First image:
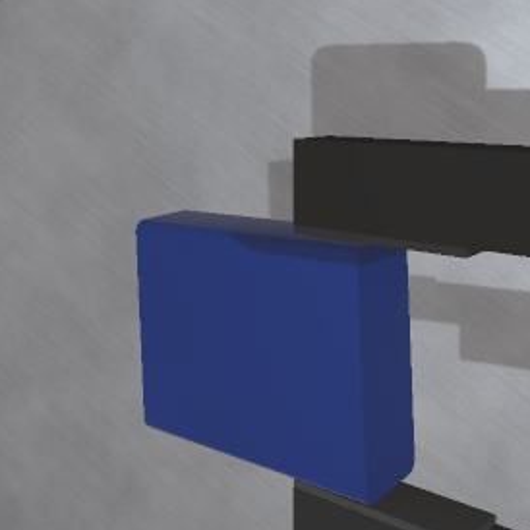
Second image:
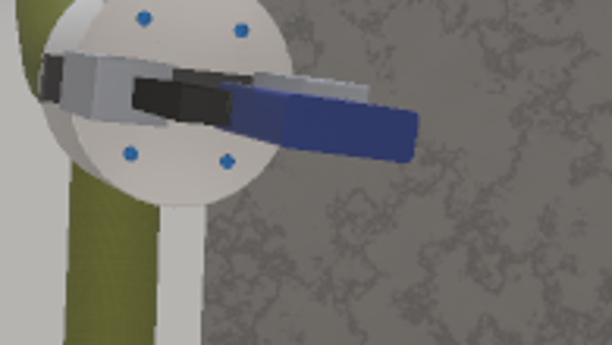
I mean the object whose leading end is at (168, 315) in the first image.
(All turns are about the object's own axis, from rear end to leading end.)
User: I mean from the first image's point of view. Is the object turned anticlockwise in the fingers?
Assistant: yes

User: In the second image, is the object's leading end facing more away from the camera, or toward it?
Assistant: toward

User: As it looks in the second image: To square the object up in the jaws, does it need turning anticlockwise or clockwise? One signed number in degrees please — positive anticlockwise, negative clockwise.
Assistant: 2

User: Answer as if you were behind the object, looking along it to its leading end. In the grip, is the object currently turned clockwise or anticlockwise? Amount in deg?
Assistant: 2 deg anticlockwise
